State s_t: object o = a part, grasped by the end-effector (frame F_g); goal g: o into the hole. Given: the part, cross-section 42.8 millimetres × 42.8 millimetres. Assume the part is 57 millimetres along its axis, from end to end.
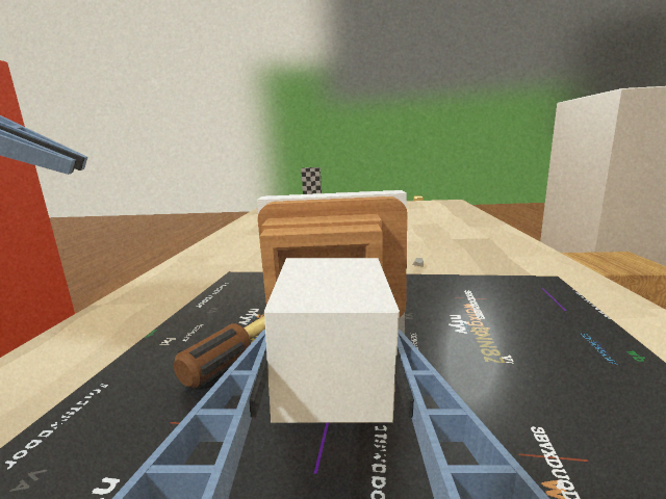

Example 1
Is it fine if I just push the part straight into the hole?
Not yet. Roll the part 2.5 degrees counterclockwise, as seen from its back end. Shift the part 5 mm left and 5 mm away from the camera. Then guide it straight in.
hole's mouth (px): (323, 290)
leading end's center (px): (332, 299)
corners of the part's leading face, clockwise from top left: (286, 257), (377, 257), (374, 339), (289, 339)
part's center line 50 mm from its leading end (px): (331, 358)
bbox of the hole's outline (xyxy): [276, 247, 367, 331]
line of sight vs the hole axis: 22.7 degrees
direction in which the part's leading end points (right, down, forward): [0.00, -0.28, 0.96]
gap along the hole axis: 23 mm
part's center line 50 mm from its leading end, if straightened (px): (331, 358)
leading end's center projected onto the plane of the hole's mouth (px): (332, 282)
